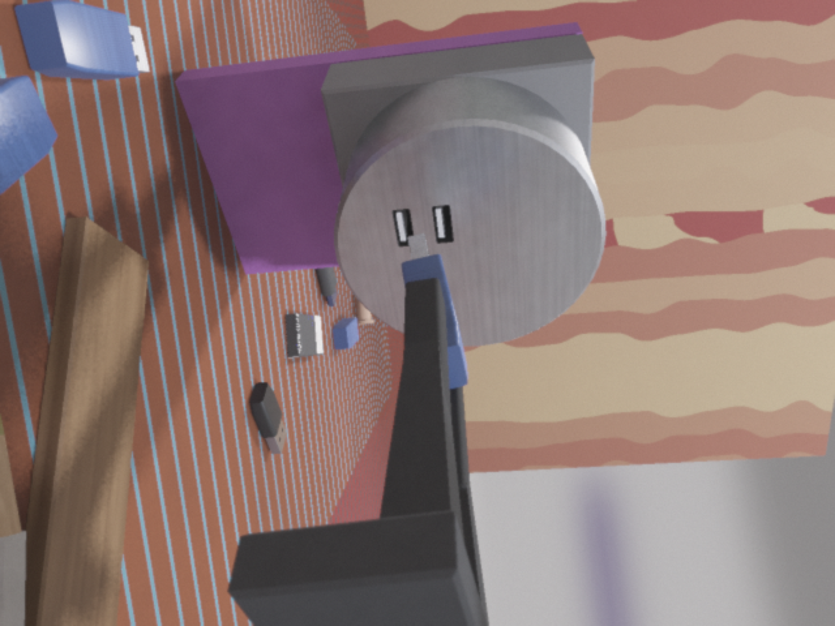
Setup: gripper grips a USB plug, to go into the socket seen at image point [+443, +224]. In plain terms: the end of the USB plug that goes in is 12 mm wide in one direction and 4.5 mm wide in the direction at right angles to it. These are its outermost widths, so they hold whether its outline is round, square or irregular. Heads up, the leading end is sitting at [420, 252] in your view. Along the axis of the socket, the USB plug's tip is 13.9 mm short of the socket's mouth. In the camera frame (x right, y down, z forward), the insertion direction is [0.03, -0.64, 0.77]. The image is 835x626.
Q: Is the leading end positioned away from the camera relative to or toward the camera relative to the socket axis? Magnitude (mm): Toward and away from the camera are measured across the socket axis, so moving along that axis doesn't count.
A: away, 0.3 mm
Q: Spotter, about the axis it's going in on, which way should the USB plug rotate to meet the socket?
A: Clockwise
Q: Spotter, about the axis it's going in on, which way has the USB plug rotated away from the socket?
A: Counterclockwise
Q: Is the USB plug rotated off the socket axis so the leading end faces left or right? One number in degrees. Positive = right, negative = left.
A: -9
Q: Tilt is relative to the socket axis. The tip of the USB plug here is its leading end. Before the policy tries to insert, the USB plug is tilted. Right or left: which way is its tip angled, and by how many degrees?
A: Left, 9 degrees
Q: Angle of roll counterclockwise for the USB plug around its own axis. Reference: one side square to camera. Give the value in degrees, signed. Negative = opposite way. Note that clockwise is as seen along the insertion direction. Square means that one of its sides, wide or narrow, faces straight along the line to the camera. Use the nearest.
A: 2
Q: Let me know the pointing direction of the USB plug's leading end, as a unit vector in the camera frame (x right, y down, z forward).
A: [-0.12, -0.66, 0.74]
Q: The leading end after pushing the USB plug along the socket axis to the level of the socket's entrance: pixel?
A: [421, 224]
